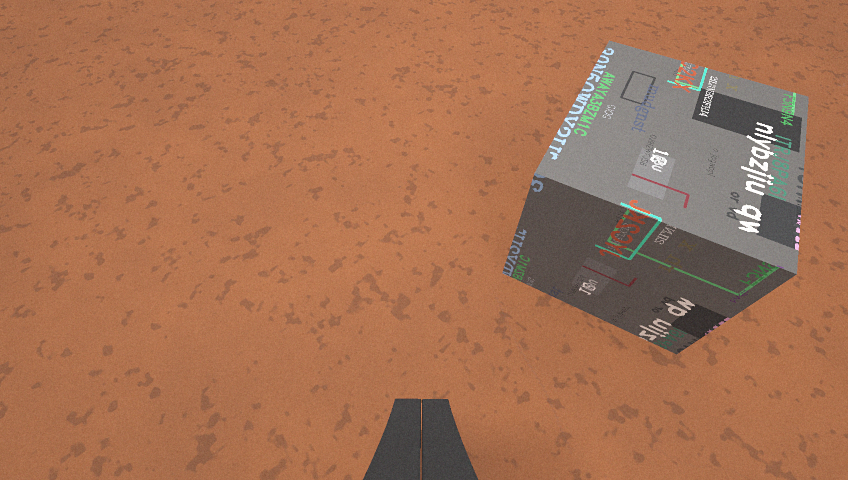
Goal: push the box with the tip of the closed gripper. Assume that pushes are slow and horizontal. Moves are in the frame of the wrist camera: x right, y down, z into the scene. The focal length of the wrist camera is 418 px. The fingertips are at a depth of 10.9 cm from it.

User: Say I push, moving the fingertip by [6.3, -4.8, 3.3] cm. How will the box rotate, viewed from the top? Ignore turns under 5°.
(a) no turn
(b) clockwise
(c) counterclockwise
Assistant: a

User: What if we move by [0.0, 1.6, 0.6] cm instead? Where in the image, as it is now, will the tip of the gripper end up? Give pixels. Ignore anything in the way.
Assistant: [421, 455]
